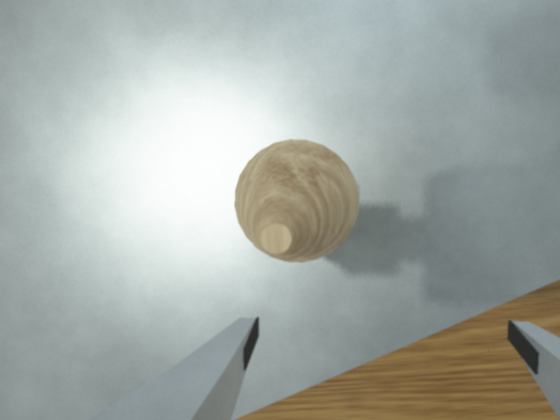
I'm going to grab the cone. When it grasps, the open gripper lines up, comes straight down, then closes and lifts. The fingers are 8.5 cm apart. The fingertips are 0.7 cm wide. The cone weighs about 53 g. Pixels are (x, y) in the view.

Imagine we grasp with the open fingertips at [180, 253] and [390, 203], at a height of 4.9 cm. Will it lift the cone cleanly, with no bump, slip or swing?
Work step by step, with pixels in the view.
Way in: clear.
The fingers overlap it by 2.3 cm from their tips.
Width at the pads: 2.6 cm
Once gripped, the pads press on it about 20° from head-on.
Weight: about 53 g
Center of mass: [291, 209], 0.2 cm horizontally from the middle of where it's gripped
The pads can hold that.
Answer: Yes
